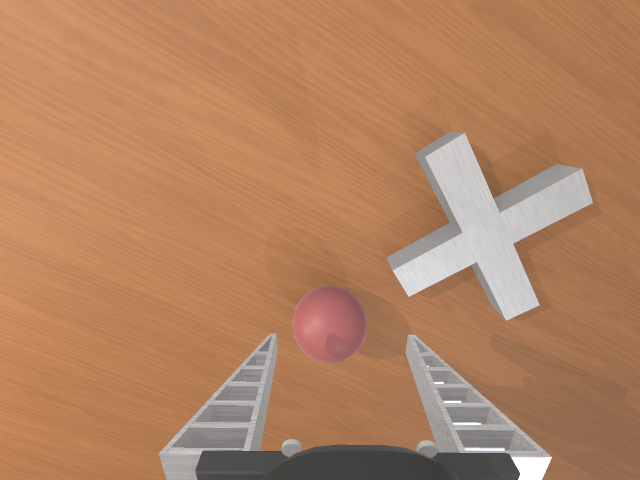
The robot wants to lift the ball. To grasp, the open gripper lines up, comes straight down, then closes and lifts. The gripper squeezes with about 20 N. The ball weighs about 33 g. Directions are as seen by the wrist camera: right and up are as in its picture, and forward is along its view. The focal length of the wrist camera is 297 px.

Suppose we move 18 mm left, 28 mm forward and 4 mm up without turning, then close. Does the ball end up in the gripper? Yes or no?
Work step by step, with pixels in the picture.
Open fingertips: (251, 317) and (359, 318)
Their height above the table: 42 mm
Way in: clear.
The fingers overlap it by 1 mm from their tips.
They meet a corner or a slope.
That's too steep for friction to hold.
Answer: No
